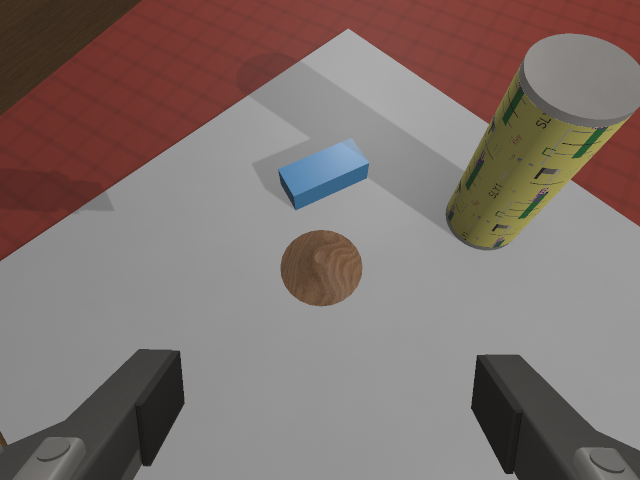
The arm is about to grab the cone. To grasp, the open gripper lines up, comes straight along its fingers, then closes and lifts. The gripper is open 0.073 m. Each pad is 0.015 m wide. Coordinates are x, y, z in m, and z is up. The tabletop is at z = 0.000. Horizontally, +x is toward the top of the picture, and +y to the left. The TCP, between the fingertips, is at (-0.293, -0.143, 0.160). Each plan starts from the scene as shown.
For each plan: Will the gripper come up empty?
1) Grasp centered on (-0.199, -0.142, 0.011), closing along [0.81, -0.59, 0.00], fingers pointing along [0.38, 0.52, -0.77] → Yes.
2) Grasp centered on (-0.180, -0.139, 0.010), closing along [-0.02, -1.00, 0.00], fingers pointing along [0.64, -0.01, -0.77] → Yes.
